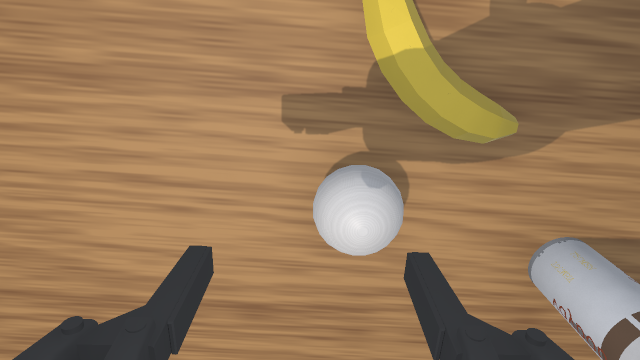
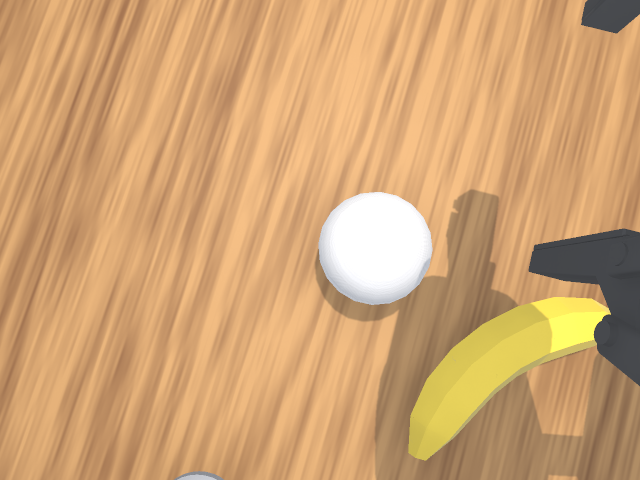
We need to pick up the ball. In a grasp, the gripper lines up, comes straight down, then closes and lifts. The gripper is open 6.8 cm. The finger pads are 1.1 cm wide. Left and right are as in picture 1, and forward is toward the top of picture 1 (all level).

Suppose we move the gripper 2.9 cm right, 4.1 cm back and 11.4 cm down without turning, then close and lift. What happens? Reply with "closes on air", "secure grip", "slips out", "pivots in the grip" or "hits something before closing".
secure grip

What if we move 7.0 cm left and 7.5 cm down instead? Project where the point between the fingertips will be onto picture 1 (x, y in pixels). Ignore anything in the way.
[184, 184]

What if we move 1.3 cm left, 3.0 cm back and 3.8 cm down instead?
[285, 270]

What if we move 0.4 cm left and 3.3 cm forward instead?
[296, 174]

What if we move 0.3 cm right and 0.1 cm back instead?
[318, 264]

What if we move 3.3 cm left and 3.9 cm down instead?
[237, 213]

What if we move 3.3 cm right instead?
[402, 262]

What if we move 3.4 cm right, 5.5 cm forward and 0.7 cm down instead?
[415, 102]

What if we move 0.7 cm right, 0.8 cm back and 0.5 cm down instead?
[327, 272]
